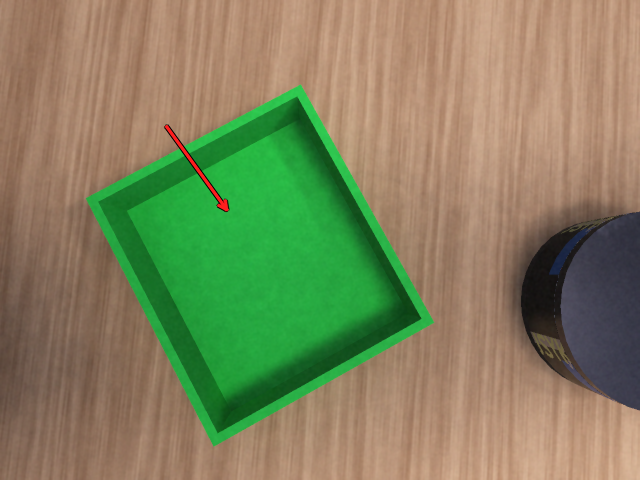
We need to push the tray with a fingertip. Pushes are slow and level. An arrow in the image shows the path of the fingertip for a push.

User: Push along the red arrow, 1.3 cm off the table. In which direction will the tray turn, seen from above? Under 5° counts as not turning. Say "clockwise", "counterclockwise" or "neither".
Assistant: neither
